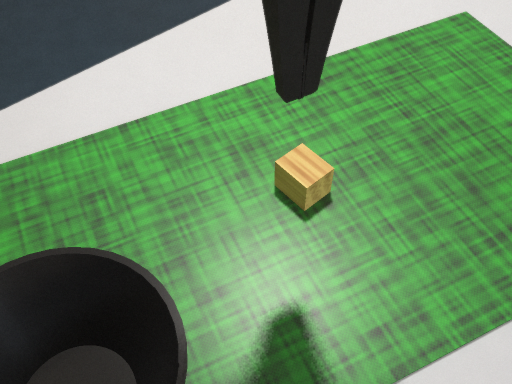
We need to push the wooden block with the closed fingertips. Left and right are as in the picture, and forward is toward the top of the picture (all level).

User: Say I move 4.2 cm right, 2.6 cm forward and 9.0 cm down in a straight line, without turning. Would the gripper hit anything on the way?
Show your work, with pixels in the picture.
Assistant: Path of the gripper's tip: [296, 94] to [358, 179]
Height above the table: 10.8 cm to 1.8 cm
Nothing is in the way.
Answer: No.
